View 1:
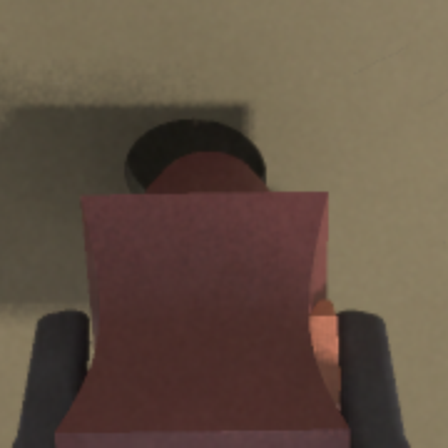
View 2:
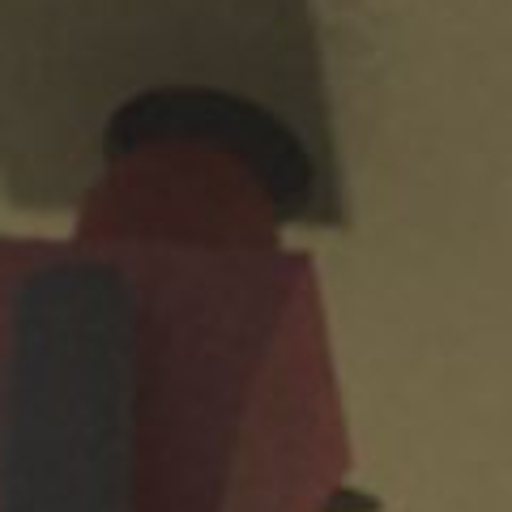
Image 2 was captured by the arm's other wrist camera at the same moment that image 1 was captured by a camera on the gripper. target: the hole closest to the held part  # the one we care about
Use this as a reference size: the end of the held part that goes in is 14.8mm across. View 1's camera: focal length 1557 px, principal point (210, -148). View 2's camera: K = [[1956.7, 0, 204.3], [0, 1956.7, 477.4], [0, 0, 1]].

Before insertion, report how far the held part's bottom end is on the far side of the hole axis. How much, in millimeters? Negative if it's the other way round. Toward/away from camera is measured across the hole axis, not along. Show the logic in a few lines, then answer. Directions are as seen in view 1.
View 1: leading end at (208, 190), hole at (195, 173)
View 2: leading end at (191, 192), hole at (207, 164)
Let g be the gap along the axis, d the offset away from view 1's camera, and s the offset to the right in view 1
s ≈ 1.5 mm
In view 1 it looks 1.6 mm out along the axis: 0.68 g + 0.74 d = 1.6
In view 2 it looks -0.5 mm across the axis (right is positive): -0.96 d + 0.28 s = -0.5
Solving: g = 1.3 mm, d = 1.0 mm
Final answer: +1.0
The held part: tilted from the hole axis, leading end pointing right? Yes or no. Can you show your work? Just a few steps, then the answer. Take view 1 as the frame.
Leading end at (208, 190)
30 mm back along its center line: (206, 416)
If it were straight, that would be at (194, 418)
The difference has a component of 12.2 px right
At about 10.91 px/mm, that's 12.2 / 10.91 = 1.1 mm
Its back end leans asin(1.1 / 30) = 2° that way, so its leading end points left
Final answer: No
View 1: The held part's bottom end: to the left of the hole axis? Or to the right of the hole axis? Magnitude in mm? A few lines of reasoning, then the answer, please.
Leading end at (208, 190), hole at (195, 173)
Gap along the axis ≈ 1.4 mm
Pushed straight in, it lands at (209, 181)
Its miss has a component of 14.2 px right
Scale that way ≈ 9.19 px/mm
Offset = 14.2 / 9.19 = 1.5 mm
Final answer: Right, 1.5 mm
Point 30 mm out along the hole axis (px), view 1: (179, 398)
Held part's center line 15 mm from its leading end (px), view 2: (146, 358)
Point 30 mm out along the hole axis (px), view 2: (105, 507)
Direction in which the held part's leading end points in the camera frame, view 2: [0.20, -0.83, 0.52]
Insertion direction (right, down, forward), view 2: [0.22, -0.81, 0.54]
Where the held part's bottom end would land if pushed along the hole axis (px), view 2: (195, 178)
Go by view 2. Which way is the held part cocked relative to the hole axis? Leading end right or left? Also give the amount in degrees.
Left, 1°
